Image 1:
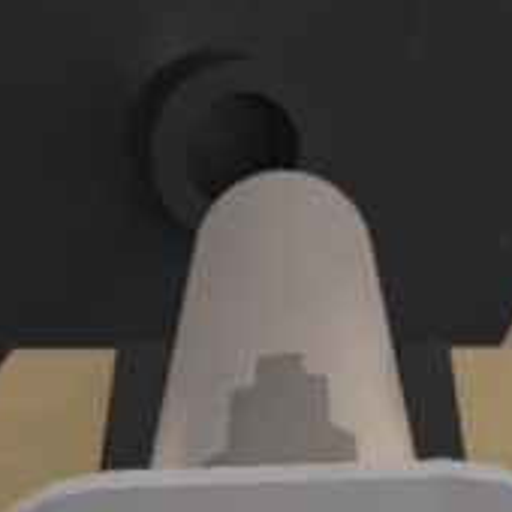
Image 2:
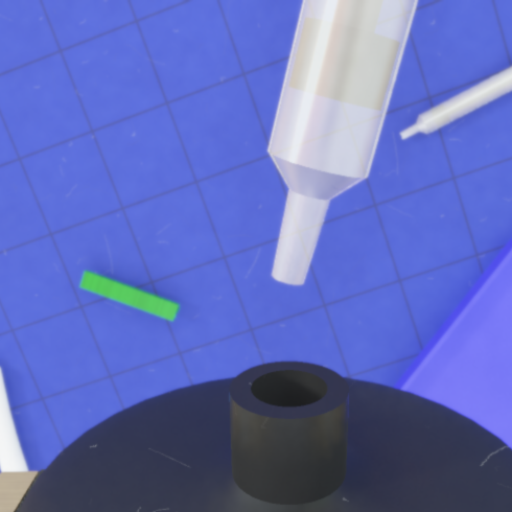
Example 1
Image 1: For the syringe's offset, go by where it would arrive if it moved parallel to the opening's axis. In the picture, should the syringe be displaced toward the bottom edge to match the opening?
No
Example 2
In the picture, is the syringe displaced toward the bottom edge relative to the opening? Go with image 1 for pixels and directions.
Yes
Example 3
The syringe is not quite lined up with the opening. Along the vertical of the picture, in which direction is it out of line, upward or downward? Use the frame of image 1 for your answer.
Downward
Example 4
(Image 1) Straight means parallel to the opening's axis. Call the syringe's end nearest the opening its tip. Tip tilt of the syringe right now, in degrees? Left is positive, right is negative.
-14.0°
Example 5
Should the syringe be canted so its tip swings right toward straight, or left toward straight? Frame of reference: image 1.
Left
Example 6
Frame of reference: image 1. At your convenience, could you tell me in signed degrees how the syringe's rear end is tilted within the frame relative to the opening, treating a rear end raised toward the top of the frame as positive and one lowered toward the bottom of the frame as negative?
-2.5°
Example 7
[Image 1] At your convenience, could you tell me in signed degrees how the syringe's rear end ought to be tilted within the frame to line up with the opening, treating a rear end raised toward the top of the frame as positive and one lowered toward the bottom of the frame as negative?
+2.5°
